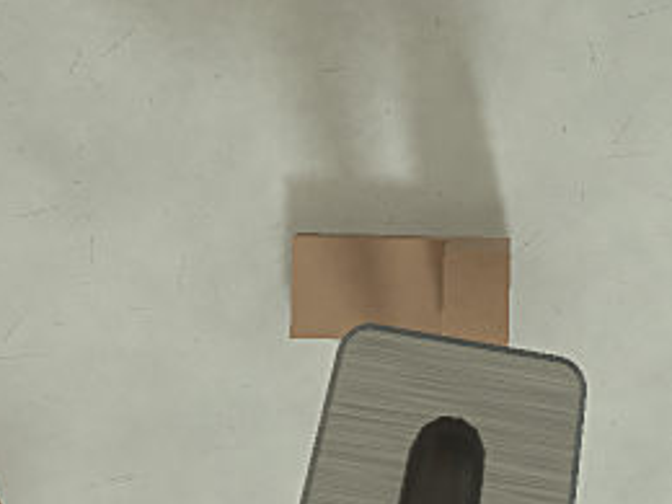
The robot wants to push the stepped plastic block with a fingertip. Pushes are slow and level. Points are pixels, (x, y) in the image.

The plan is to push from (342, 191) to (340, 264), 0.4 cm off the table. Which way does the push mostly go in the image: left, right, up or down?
down

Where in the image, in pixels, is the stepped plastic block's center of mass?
(432, 291)

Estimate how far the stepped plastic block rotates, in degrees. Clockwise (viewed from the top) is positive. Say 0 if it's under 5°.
-22
